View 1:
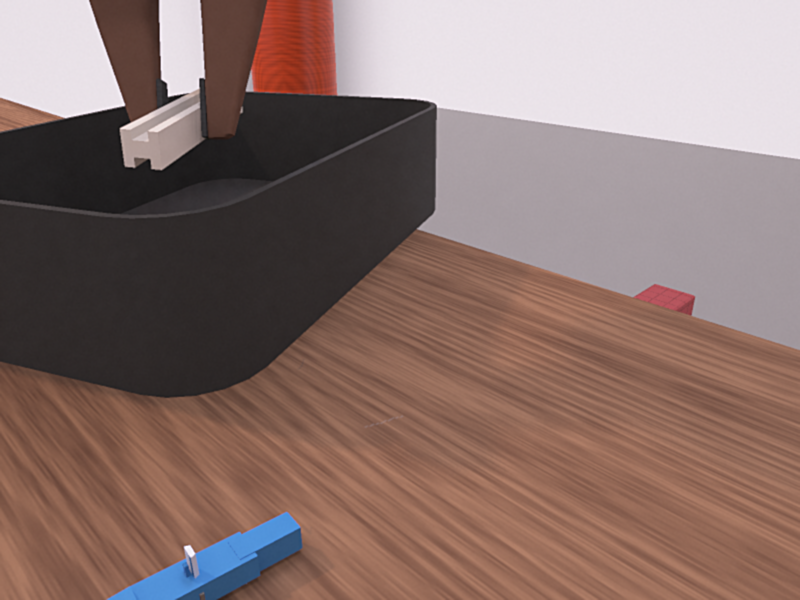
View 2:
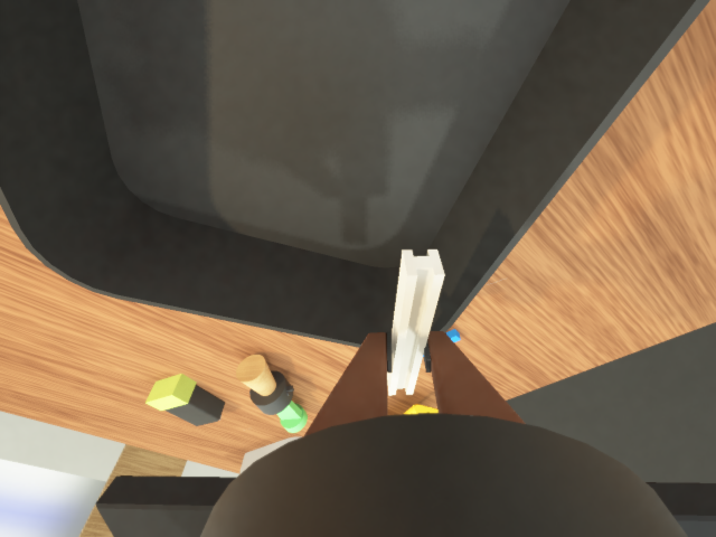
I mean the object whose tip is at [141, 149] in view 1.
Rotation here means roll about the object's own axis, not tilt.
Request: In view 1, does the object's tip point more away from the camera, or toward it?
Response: toward
